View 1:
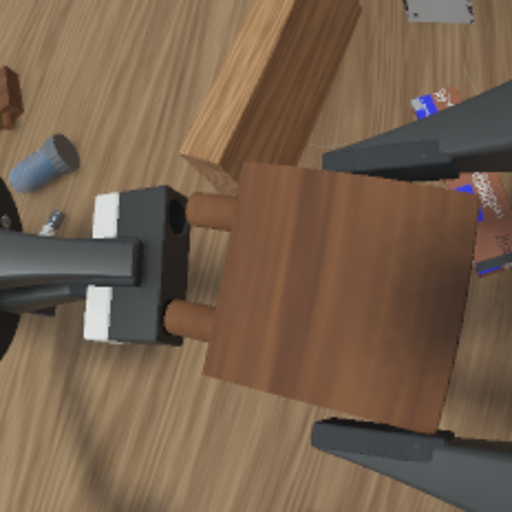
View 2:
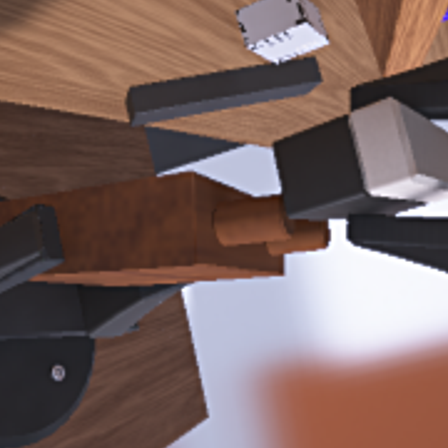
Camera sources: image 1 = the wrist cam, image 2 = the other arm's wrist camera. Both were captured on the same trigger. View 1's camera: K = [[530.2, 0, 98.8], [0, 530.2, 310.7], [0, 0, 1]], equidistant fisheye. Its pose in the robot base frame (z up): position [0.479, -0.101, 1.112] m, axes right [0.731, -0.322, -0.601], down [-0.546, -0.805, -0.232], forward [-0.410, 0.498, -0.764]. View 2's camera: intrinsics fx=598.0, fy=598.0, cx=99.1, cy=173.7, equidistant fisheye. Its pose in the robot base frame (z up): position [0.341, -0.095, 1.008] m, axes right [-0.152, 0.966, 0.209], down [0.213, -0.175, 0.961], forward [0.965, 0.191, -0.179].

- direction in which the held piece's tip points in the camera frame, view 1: [-0.82, -0.20, 0.53]
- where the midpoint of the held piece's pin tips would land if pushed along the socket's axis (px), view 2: (333, 217)

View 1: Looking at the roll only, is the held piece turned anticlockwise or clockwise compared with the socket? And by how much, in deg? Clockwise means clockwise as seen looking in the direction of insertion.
anticlockwise, 4°

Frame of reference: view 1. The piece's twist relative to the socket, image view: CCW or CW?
CCW
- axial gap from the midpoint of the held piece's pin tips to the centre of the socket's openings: 5 mm
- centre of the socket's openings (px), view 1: (175, 266)
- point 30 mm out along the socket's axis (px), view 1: (286, 261)

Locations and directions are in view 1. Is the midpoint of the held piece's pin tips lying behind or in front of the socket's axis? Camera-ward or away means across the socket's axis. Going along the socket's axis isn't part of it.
in front

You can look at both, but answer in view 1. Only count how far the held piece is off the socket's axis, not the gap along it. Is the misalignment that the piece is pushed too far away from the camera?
No
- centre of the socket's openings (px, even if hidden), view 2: (327, 187)
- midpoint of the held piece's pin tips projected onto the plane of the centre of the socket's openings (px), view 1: (163, 262)
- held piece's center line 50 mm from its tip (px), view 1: (389, 301)
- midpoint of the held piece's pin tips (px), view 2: (309, 223)

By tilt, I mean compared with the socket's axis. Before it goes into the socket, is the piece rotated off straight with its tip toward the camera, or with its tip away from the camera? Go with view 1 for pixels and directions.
It's rotated with its tip toward the camera.

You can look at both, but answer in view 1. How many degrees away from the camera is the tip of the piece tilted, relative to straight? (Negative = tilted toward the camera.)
-5°
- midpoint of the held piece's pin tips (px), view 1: (182, 261)
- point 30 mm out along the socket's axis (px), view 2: (210, 222)
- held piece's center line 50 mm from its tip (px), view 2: (108, 245)
